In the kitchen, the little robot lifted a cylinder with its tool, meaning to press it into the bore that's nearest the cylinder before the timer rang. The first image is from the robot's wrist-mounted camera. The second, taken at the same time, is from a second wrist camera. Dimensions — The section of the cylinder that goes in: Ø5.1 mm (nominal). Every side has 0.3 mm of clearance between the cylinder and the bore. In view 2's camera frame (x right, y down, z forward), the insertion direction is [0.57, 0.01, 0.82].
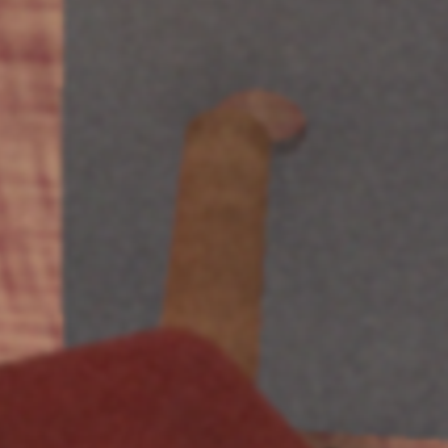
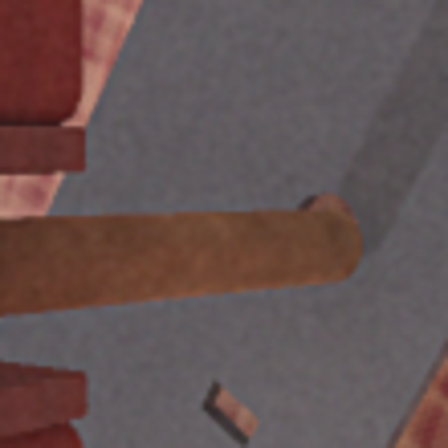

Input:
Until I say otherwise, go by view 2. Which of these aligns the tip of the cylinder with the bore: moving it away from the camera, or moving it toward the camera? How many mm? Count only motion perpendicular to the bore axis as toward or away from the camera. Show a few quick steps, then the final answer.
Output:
View 2: tip at (332, 245), bore at (323, 233)
View 1: tip at (227, 139), bore at (259, 125)
Let g be the gap along the axis, d the offset away from view 2's camera, and s the offset downward in view 2
s ≈ 0.9 mm
In view 2 it looks -0.5 mm out along the axis: 0.57 g + 0.82 d - 0.01 s = -0.5
In view 1 it looks 1.0 mm out along the axis: 0.68 g - 0.47 d - 0.56 s = 1.0
Solving: g = 1.2 mm, d = -1.4 mm
Answer: away, 1.4 mm
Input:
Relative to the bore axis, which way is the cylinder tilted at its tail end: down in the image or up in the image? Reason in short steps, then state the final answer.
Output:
Tip at (332, 245)
20 mm back along its center line: (125, 258)
If it were straight, that would be at (130, 269)
The difference has a component of 10.8 px up in the image
At about 17.84 px/mm, that's 10.8 / 17.84 = 0.6 mm
Its tail end leans asin(0.6 / 20) = 2° that way, so its tip points down in the image
Answer: up
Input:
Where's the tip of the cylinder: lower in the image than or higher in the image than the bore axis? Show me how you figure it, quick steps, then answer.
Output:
Tip at (332, 245), bore at (323, 233)
Gap along the axis ≈ 1.3 mm
Pushed straight in, it lands at (342, 244)
Its miss has a component of 13.3 px down in the image
Scale that way ≈ 14.48 px/mm
Offset = 13.3 / 14.48 = 0.9 mm
Answer: lower
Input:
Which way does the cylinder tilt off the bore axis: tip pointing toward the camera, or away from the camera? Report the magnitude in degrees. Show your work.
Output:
Tip at (332, 245)
20 mm back along its center line: (125, 258)
If it were straight, that would be at (130, 269)
The difference has a component of 4.2 px away from the camera
At about 13.1 px/mm, that's 4.2 / 13.1 = 0.3 mm
Its tail end leans asin(0.3 / 20) = 1° that way, so its tip points toward the camera
Answer: toward, 1°
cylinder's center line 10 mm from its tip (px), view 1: (216, 263)
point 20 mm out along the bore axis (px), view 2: (125, 253)
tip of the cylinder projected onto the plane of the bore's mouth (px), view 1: (229, 124)
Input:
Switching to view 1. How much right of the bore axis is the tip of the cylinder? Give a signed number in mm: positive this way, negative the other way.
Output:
-1.7
